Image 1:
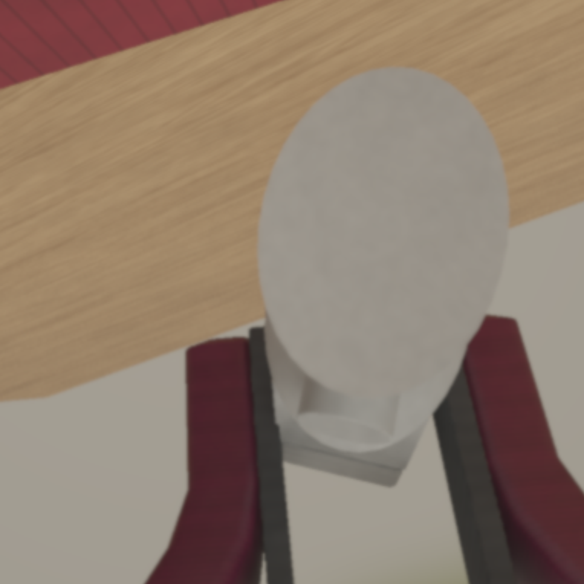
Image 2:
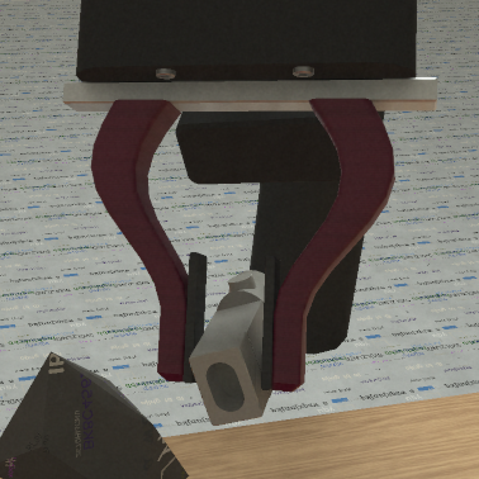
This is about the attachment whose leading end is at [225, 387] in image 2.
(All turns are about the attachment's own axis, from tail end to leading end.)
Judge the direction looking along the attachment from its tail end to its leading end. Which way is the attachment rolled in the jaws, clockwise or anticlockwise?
clockwise

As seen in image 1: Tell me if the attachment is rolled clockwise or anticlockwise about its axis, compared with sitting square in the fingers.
clockwise
